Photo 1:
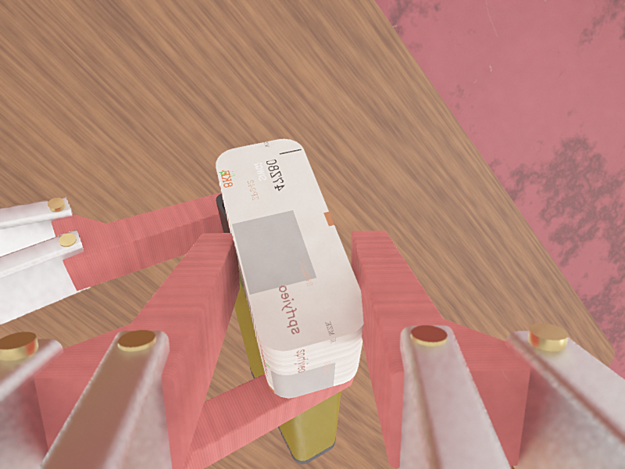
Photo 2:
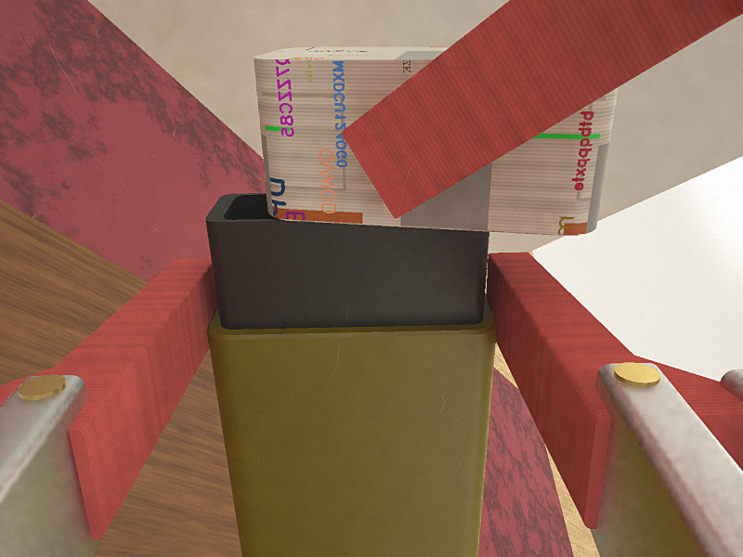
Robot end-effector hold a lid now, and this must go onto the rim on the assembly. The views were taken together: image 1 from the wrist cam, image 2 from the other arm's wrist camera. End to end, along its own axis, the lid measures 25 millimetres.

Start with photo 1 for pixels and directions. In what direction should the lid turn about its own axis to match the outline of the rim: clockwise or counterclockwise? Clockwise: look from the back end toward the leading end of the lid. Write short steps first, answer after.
Across its leading end, its midline runs from (247, 299) to (328, 279)
Matched to the rim, that would run from (249, 307) to (325, 272)
So it's rolled about 12° clockwise
Answer: Counterclockwise

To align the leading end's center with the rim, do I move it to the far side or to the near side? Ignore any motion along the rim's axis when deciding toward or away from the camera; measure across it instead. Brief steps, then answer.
Photo 1: leading end at (288, 289), rim at (274, 245)
Photo 2: leading end at (428, 207), rim at (349, 204)
Let g be the gap along the axis, d the offset away from photo 1's camera, and s the offset to the right in photo 1
s ≈ 2.6 mm
In photo 1 it looks -11.2 mm out along the axis: 0.58 g + 0.81 d - 0.01 s = -11.2
In photo 2 it looks -0.9 mm out along the axis: 0.95 g + 0.13 d + 0.29 s = -0.9
Solving: g = 0.2 mm, d = -13.9 mm
Answer: Far side

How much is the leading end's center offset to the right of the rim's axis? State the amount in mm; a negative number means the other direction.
2.6

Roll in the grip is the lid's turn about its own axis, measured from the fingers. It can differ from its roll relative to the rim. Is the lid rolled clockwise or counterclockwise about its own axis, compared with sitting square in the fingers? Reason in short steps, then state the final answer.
Across its leading end, its midline runs from (247, 299) to (328, 279)
Square in the fingers, that would run from (246, 290) to (330, 288)
So it's rolled about 15° counterclockwise
Answer: Counterclockwise
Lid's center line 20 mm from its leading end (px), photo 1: (284, 242)
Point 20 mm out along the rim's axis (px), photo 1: (268, 196)
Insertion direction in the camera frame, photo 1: [0.00, 0.60, 0.80]
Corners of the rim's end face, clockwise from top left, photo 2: (222, 193), (477, 188), (493, 216), (202, 222)
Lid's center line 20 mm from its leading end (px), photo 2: (431, 86)
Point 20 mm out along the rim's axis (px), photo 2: (344, 86)
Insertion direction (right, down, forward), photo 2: [0.02, 0.90, 0.43]
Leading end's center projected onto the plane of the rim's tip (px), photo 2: (428, 207)
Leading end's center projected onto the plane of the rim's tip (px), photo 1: (288, 289)
